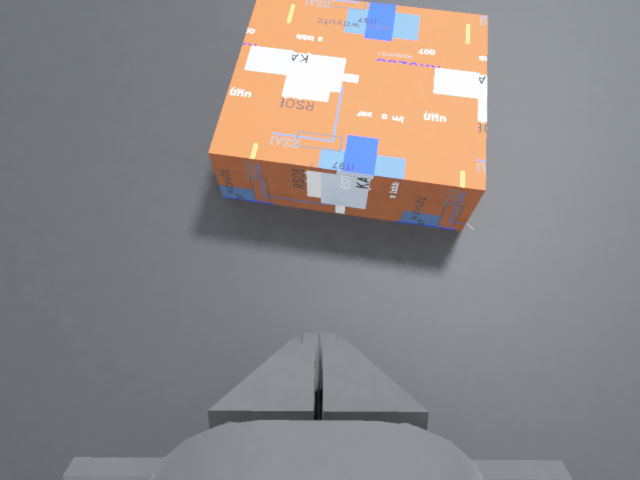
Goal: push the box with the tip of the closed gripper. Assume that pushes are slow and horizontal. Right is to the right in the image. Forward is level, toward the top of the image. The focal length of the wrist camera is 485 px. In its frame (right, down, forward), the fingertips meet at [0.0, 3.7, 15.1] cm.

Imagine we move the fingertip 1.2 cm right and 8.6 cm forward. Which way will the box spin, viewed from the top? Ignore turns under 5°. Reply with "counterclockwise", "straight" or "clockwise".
straight
